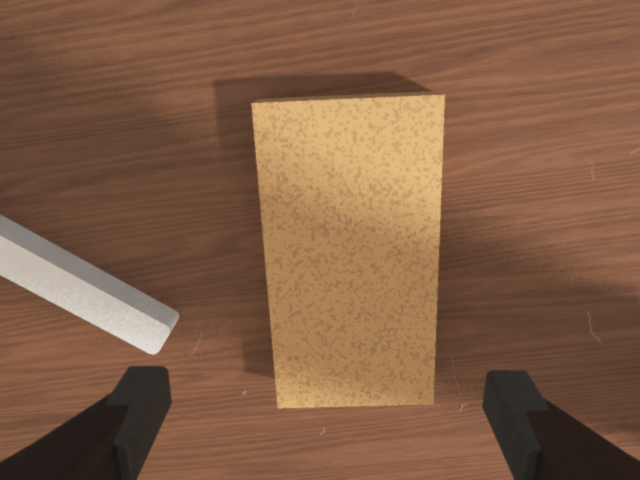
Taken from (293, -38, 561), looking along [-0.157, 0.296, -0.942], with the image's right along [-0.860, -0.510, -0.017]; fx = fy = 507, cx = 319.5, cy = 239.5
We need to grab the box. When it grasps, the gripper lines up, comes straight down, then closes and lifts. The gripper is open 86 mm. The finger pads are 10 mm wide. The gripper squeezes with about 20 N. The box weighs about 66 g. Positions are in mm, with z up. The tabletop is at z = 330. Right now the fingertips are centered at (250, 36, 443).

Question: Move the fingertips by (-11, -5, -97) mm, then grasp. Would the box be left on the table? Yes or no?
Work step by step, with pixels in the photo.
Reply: Open fingertips: (260, 260) and (449, 261)
Their height above the table: 16 mm
Way in: clear.
The fingers overlap it by 8 mm from their tips.
Width at the pads: 76 mm
Once gripped, the pads press on it head-on.
Weight: about 66 g
Center of mass: (350, 259), 1 mm horizontally from the middle of where it's gripped
The pads can hold that.
Answer: No
